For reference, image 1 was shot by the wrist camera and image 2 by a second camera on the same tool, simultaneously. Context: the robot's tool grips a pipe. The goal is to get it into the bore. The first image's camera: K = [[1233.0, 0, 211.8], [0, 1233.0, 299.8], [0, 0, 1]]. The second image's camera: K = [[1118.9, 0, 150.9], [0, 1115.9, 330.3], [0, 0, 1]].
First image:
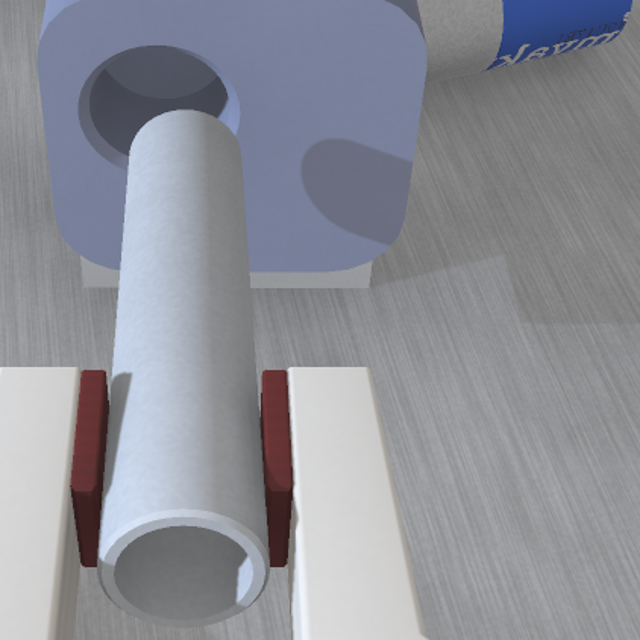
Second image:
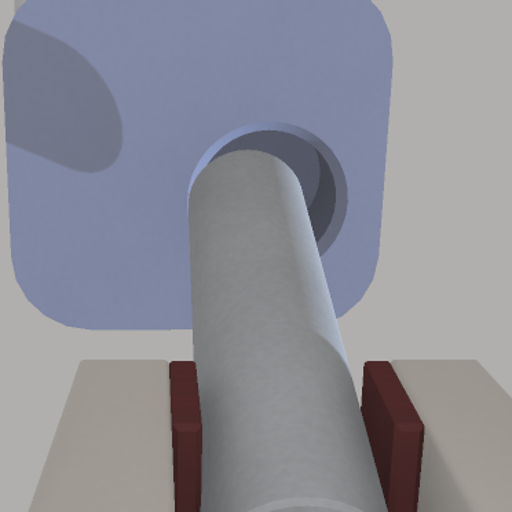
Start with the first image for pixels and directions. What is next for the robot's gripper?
Tilt the pipe's tail end 9° away from the camera, pivoting on its tip. Shift the pipe 4.0 mm left. Then guide it straight in.

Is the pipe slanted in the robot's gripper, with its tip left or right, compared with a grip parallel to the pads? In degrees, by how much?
Left, 1°
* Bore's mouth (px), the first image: [159, 114]
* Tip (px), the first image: [185, 160]
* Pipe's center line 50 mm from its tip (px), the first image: [184, 393]
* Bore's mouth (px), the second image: [267, 201]
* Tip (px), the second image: [245, 204]
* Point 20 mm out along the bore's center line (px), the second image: [283, 239]
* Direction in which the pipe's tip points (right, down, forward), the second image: [0.02, -0.49, 0.87]
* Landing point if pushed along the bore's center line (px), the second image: [240, 190]
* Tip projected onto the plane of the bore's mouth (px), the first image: [186, 123]

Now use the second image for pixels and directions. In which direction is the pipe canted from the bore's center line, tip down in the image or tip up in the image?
Up

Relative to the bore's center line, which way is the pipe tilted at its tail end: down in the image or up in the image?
Down
